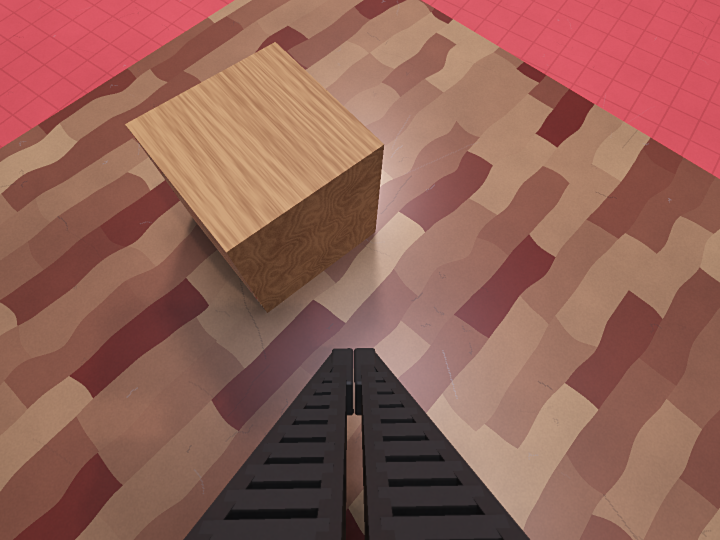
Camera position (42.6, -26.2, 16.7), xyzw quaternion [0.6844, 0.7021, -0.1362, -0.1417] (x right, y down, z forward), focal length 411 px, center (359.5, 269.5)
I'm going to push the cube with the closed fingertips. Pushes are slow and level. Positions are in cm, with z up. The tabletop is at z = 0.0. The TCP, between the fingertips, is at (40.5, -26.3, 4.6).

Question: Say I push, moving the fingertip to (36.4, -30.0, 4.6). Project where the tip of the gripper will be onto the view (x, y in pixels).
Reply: (244, 231)

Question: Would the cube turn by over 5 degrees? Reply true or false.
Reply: true

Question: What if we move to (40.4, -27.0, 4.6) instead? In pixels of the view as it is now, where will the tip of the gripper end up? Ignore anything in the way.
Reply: (329, 357)

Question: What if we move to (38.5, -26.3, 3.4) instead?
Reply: (355, 307)

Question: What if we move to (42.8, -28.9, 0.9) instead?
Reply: (278, 444)

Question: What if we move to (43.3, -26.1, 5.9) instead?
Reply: (357, 470)

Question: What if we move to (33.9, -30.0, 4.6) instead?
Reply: (252, 170)

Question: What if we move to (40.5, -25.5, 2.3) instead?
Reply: (377, 375)

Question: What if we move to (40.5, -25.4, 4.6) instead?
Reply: (386, 363)
